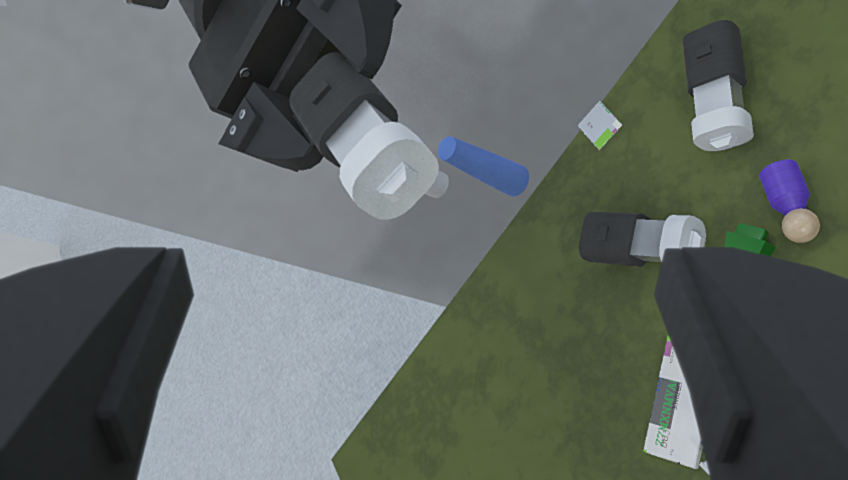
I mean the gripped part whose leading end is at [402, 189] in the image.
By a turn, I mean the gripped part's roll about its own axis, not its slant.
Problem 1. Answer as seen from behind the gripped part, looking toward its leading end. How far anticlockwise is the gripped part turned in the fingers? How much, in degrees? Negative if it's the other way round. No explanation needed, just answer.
+12
